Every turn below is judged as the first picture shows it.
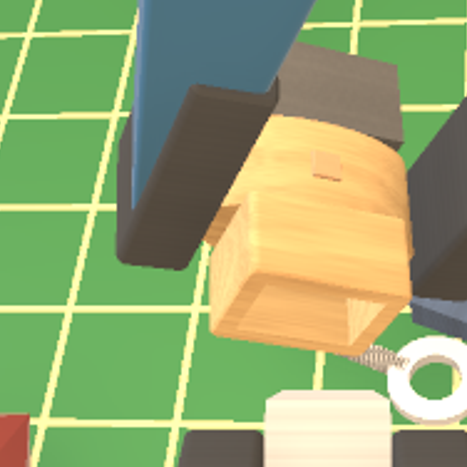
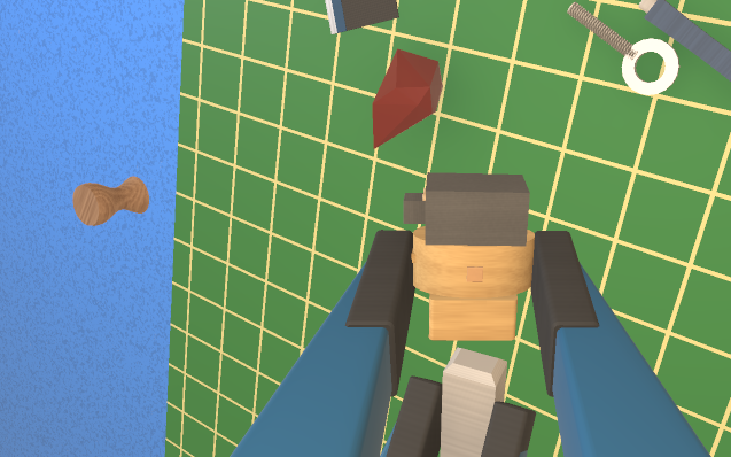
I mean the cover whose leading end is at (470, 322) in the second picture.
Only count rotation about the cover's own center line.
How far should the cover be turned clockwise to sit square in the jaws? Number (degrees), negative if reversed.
-2.7

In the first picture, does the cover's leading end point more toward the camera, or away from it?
toward

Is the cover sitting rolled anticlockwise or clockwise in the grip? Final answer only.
clockwise
